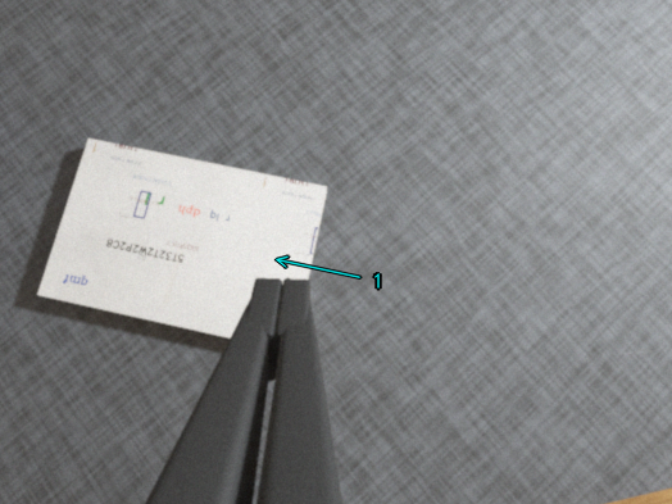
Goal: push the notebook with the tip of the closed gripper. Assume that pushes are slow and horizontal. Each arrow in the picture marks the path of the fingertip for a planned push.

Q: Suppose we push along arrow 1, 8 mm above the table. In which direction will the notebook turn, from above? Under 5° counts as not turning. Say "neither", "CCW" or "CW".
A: neither

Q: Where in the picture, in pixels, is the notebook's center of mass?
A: (188, 240)

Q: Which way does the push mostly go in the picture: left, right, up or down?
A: left

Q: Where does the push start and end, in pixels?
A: From (359, 277) to (276, 259)
